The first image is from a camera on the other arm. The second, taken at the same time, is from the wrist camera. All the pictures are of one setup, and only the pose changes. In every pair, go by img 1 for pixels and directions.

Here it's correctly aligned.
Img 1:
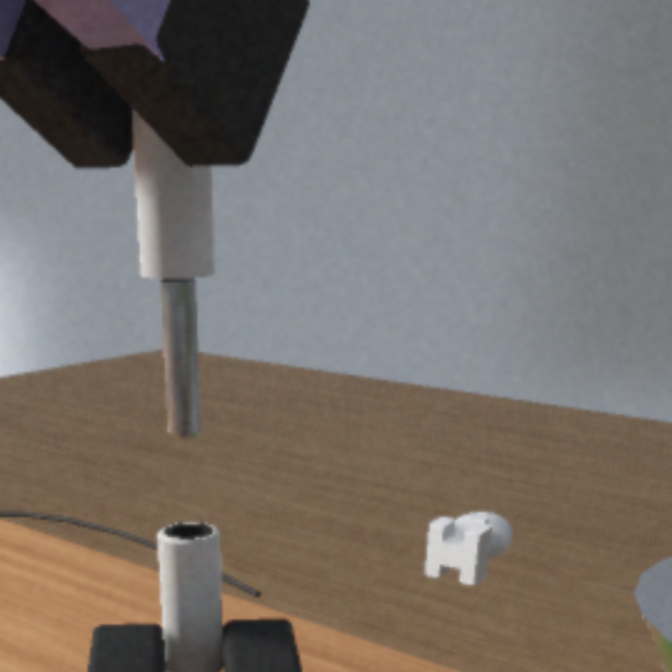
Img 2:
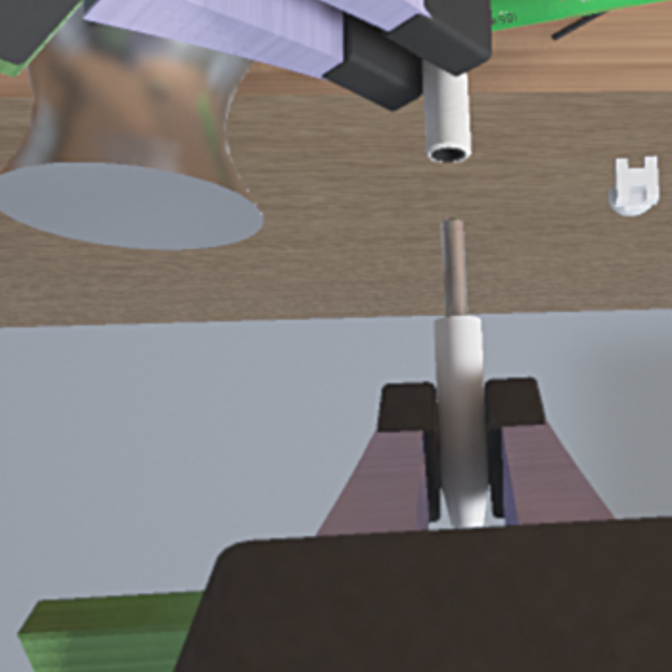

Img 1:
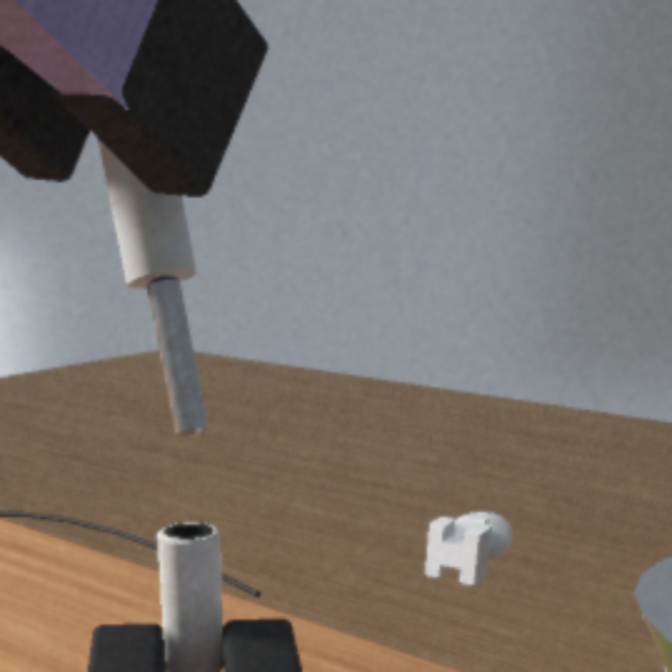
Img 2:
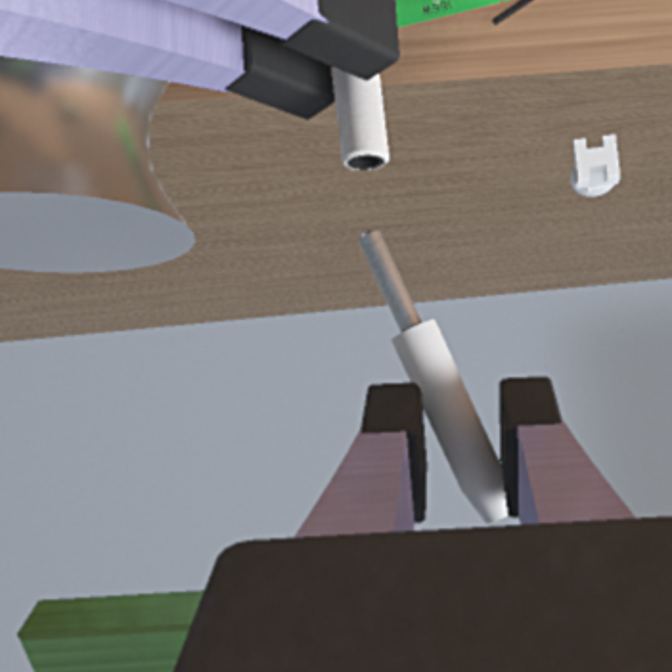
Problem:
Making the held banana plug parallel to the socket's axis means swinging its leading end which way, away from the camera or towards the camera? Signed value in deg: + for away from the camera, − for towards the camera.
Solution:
16.6

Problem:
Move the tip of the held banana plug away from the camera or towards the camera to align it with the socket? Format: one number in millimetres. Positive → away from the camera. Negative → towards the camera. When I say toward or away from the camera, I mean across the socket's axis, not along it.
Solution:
1

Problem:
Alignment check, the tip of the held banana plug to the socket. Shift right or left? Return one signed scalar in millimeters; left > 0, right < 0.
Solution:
1

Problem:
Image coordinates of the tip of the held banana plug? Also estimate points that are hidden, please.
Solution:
(193, 435)

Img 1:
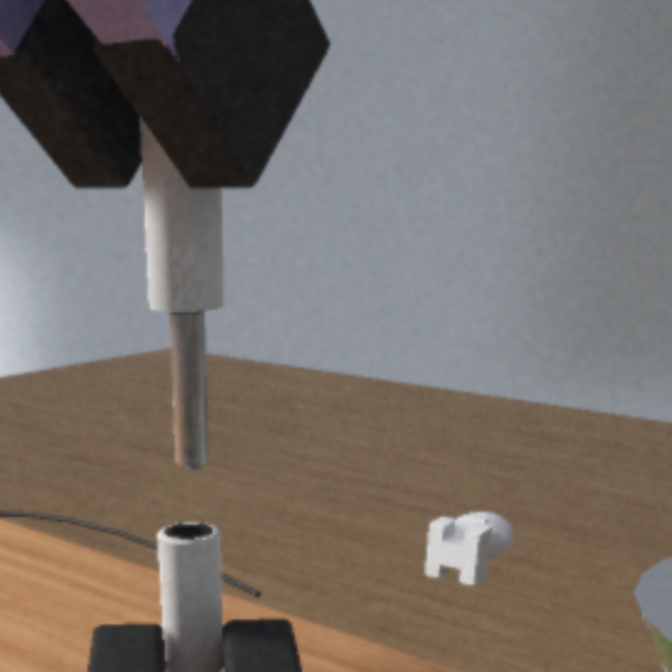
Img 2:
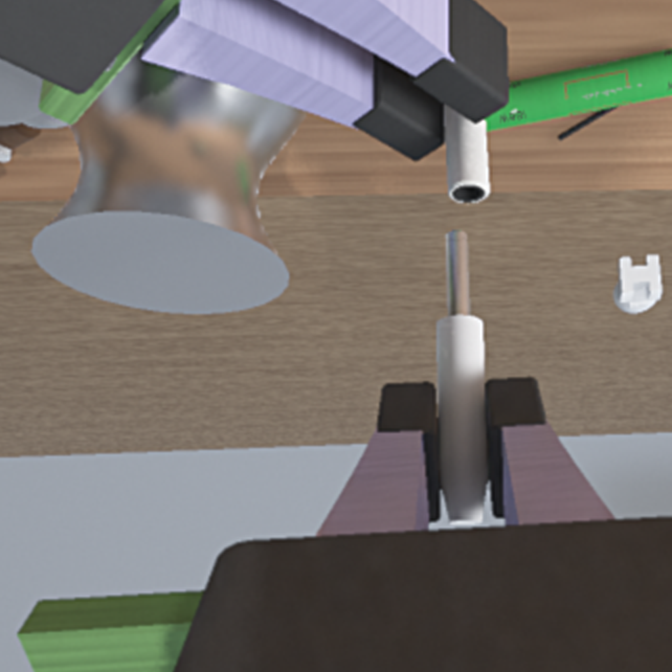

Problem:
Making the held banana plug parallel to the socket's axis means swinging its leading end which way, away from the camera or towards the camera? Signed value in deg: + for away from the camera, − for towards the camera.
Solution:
-1.2

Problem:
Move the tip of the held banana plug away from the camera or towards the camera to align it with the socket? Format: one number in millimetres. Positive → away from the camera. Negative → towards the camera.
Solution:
3

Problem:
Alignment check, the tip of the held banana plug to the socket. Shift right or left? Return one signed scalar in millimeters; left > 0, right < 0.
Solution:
1

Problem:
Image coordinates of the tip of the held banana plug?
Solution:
(192, 466)

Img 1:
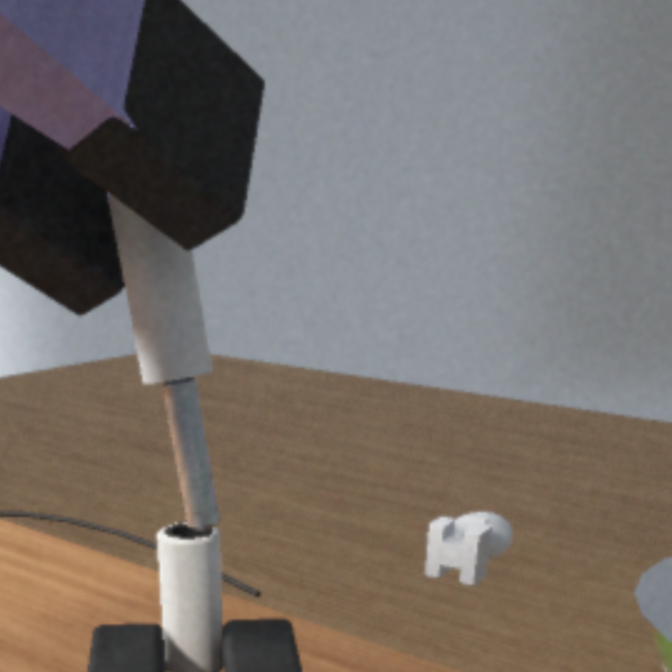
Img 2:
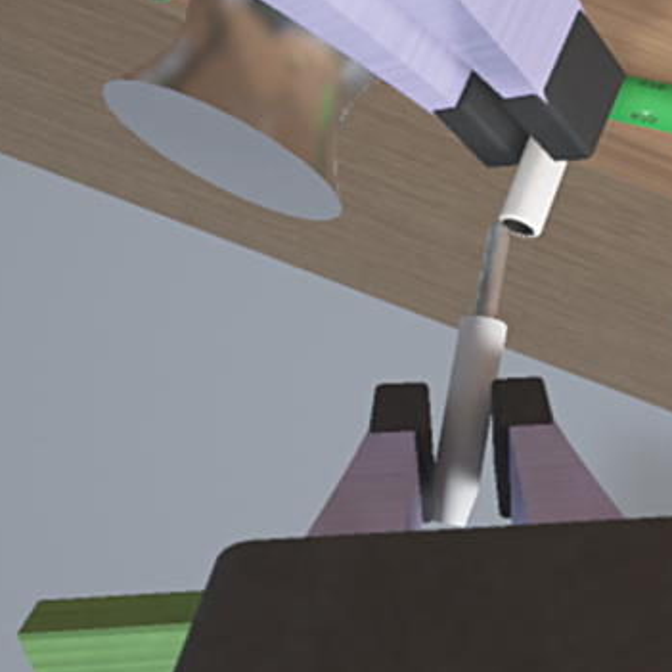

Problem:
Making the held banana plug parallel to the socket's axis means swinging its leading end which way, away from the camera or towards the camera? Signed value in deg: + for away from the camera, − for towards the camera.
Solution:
7.0

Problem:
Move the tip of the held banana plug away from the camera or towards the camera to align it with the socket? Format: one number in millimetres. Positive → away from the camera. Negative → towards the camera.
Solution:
2

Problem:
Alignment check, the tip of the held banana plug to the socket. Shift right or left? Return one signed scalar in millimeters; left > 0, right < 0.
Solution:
2

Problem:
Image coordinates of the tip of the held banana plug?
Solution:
(204, 527)
